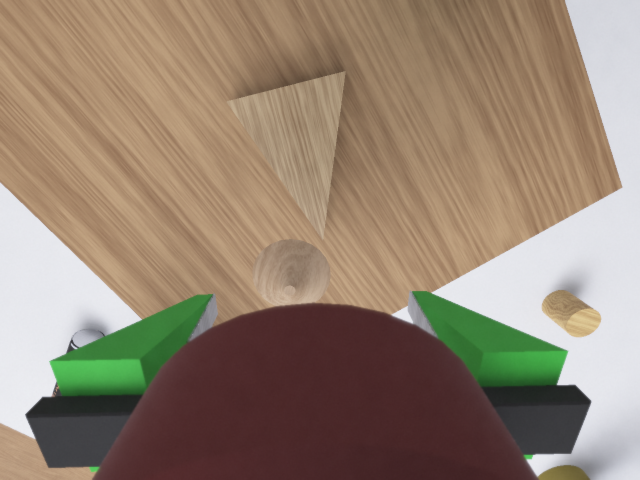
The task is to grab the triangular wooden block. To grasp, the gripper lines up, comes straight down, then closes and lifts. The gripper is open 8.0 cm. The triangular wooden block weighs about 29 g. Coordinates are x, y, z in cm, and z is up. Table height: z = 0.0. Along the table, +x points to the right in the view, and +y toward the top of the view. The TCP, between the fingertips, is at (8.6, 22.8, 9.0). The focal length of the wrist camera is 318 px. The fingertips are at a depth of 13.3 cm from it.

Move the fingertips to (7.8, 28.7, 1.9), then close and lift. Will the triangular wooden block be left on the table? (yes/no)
yes

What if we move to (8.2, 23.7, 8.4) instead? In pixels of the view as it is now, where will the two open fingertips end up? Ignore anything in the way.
(210, 278) and (398, 275)

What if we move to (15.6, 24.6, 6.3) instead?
(375, 238) and (539, 236)

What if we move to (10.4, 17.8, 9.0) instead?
(267, 395) and (435, 391)

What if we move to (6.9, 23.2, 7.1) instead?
(190, 275) and (361, 272)
